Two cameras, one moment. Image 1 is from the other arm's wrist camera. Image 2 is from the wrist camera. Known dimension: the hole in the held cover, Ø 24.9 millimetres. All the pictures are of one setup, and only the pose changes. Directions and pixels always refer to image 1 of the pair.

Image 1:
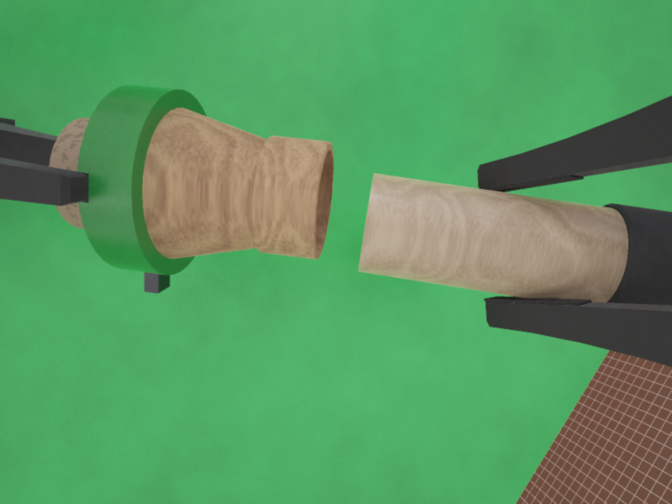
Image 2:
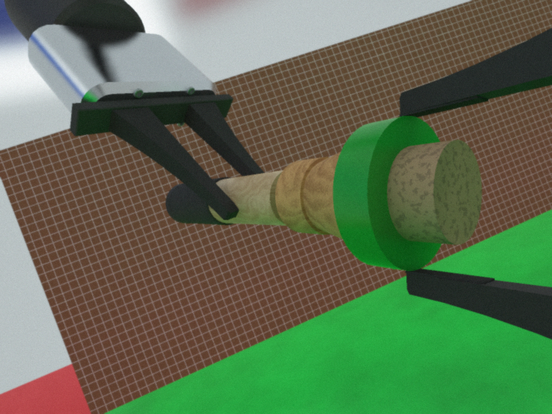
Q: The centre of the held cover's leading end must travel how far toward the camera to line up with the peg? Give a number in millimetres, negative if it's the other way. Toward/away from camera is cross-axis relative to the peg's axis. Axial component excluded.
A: -0.7
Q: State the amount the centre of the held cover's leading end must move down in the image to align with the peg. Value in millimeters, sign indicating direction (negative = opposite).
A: 3.6
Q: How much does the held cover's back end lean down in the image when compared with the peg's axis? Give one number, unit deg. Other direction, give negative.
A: 2
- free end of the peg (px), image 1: (366, 222)
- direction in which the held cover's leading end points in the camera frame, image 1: [0.99, 0.12, -0.09]

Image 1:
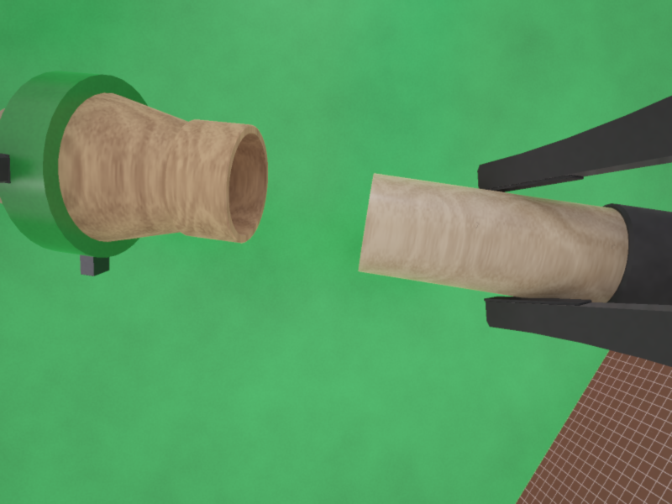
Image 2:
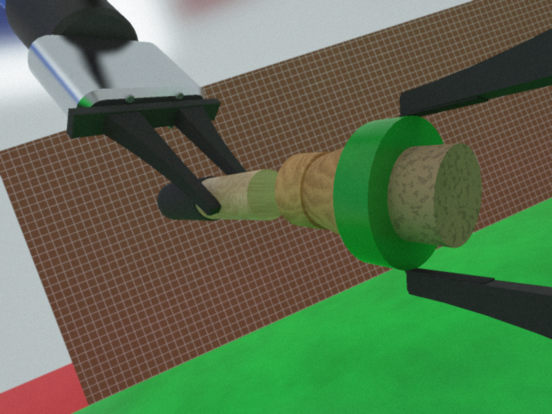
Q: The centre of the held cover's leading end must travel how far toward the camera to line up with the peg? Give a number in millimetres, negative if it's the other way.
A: -1.6
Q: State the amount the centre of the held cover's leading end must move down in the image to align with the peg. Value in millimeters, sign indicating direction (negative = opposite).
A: 4.7
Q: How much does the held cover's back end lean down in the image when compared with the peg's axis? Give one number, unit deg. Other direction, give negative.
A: 2
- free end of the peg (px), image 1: (366, 222)
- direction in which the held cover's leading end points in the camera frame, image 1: [0.98, 0.13, -0.15]

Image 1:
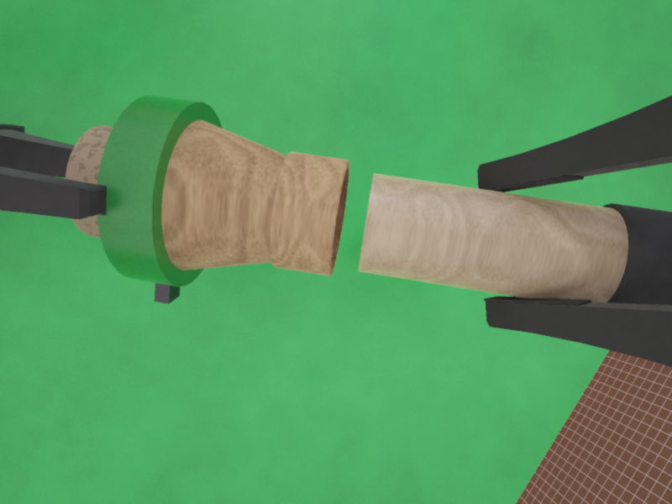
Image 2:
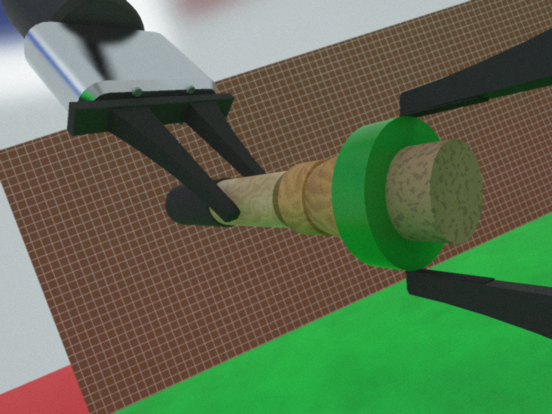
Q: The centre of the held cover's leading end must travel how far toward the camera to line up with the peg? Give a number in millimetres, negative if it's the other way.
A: 0.0
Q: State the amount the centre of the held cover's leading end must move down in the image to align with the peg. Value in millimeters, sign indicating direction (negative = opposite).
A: 0.0
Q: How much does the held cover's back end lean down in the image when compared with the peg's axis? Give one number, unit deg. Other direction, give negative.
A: 0
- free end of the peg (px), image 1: (366, 222)
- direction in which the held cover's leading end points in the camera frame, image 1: [0.99, 0.16, -0.06]
